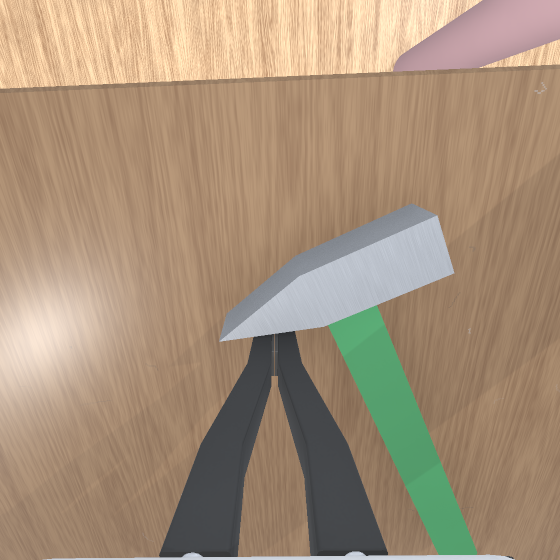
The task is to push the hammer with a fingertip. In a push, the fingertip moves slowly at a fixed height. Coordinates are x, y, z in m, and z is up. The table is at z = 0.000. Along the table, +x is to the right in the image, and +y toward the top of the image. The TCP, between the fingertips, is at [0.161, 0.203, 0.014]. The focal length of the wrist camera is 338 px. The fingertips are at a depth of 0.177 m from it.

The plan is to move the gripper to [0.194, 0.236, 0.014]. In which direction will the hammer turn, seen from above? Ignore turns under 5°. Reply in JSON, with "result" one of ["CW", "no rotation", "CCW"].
{"result": "CW"}
